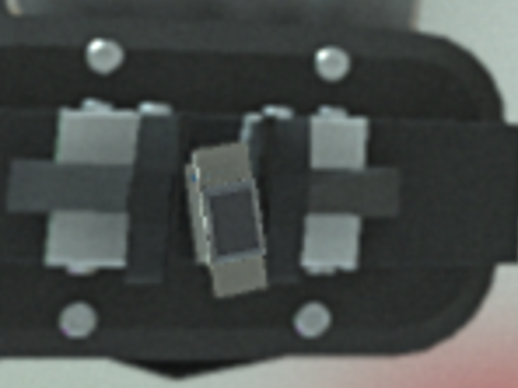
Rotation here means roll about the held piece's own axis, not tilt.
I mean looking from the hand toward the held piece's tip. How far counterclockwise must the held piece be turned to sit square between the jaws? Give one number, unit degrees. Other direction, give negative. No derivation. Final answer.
+13
